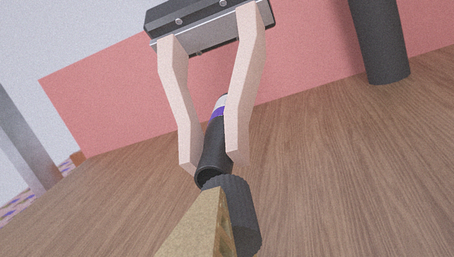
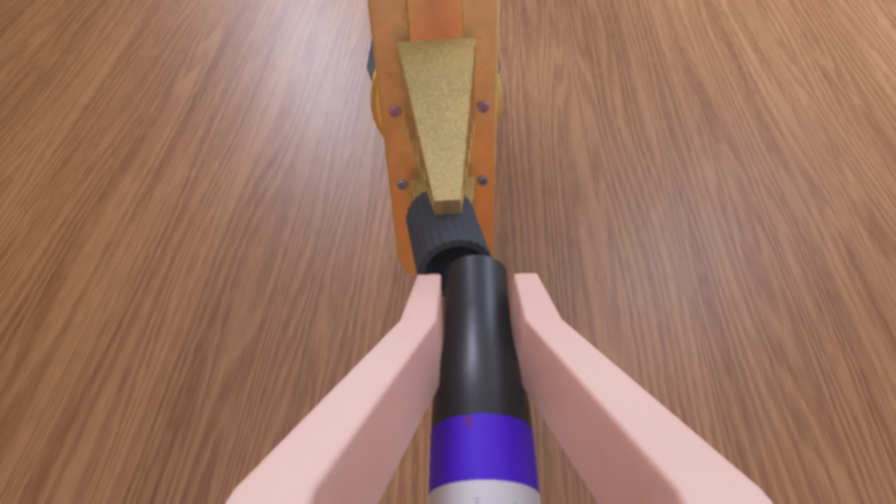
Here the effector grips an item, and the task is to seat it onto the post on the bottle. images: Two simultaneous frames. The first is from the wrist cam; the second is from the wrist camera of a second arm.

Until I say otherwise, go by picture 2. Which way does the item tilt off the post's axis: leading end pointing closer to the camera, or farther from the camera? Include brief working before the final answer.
Leading end at (455,269)
20 mm back along its center line: (443,230)
If it were straight, that would be at (455,222)
The difference has a component of 5.9 px farther from the camera
At about 2.12 px/mm, that's 5.9 / 2.12 = 2.8 mm
Its rear end leans asin(2.8 / 20) = 8° that way, so its leading end points closer to the camera
Final answer: Closer
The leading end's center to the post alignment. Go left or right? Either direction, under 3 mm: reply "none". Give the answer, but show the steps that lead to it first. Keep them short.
Leading end at (455,269), post at (476,274)
Gap along the axis ≈ 5.4 mm
Pushed straight on, it lands at (455,284)
Its miss has a component of 20.9 px left
Scale that way ≈ 3.43 px/mm
Offset = 20.9 / 3.43 = 6.1 mm
Final answer: Right
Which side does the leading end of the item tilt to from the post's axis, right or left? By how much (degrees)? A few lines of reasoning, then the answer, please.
Leading end at (455,269)
20 mm back along its center line: (443,230)
If it were straight, that would be at (455,222)
The difference has a component of 11.9 px left
At about 3.03 px/mm, that's 11.9 / 3.03 = 3.9 mm
Its rear end leans asin(3.9 / 20) = 11° that way, so its leading end points right
Final answer: Right, 11 degrees
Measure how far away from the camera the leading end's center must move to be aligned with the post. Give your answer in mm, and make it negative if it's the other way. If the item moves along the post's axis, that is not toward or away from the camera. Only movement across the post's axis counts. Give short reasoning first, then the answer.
Picture 2: leading end at (455,269), post at (476,274)
Picture 1: leading end at (225,192), post at (211,180)
Let g be the gap along the axis, d the offset away from picture 2's camera, and s the offset to the right in picture 2
s ≈ -6.1 mm
In picture 2 it looks 1.5 mm out along the axis: 0.78 g - 0.63 d - 0.02 s = 1.5
In picture 1 it looks 3.7 mm out along the axis: 0.65 g + 0.62 d + 0.43 s = 3.7
Solving: g = 5.4 mm, d = 4.5 mm
Final answer: -4.5
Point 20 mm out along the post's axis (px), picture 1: (203,210)
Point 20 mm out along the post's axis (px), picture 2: (474,224)
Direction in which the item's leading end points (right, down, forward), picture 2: [0.18, 0.63, -0.75]
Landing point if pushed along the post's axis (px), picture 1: (226,185)
